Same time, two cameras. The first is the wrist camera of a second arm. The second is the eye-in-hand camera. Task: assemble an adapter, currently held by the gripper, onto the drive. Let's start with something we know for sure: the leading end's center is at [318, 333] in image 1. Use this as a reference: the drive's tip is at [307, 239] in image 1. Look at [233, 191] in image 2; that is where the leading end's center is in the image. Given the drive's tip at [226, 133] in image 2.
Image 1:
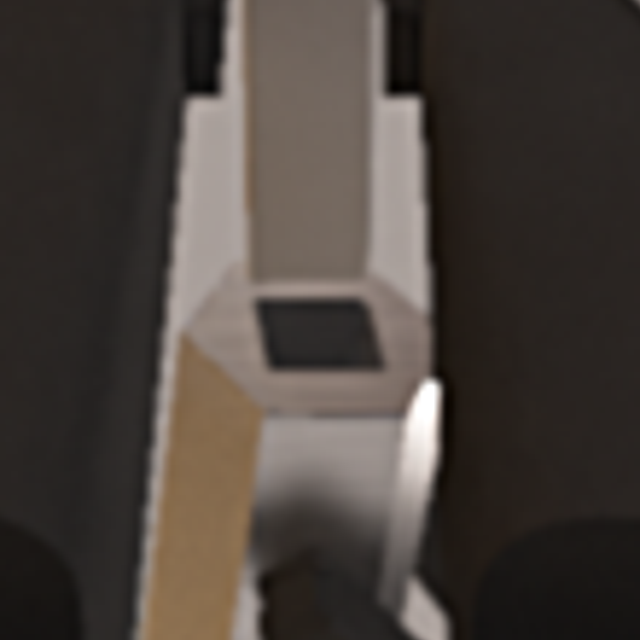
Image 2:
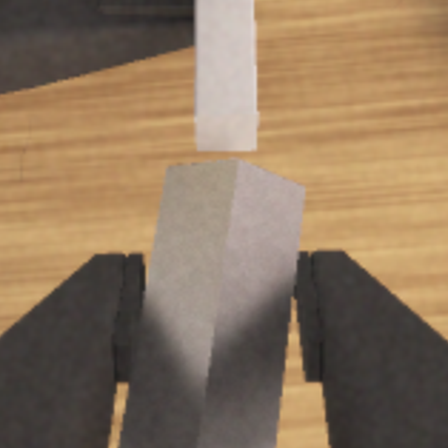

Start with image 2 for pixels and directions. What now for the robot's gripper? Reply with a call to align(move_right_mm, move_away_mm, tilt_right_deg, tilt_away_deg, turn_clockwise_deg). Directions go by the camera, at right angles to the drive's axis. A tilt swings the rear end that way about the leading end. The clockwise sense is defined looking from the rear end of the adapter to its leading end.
align(-0.9, 1.0, 8, -8, -5)
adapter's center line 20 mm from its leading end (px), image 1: [289, 524]
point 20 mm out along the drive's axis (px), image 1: [307, 417]
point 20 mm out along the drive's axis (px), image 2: [227, 246]
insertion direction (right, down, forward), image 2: [0.02, -0.85, 0.53]
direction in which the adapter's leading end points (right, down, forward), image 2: [0.15, -0.90, 0.40]
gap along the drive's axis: 11 mm
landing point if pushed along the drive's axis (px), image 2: [232, 129]
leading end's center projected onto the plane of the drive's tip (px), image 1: [318, 230]
